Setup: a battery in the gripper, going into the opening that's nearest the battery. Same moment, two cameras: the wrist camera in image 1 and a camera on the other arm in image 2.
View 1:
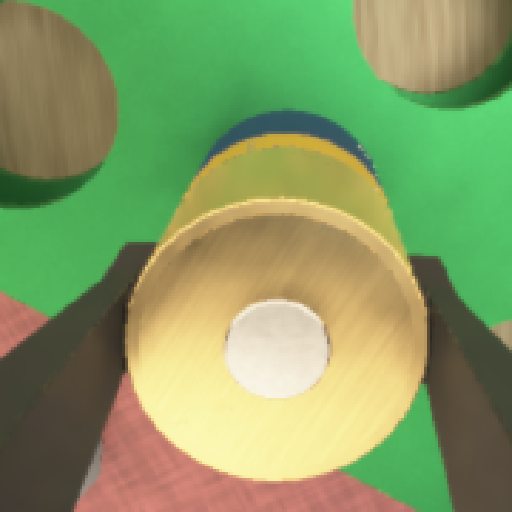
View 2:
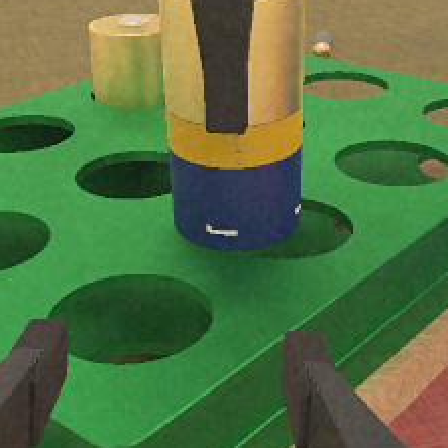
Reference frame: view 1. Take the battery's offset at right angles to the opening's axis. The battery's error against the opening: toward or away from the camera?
Toward
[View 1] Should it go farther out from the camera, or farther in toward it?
Farther out from the camera, 12.3 mm.
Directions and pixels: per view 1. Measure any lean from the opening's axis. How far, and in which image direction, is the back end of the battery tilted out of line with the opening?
3° to the left
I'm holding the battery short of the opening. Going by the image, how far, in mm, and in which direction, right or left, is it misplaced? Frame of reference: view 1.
1.7 mm, right
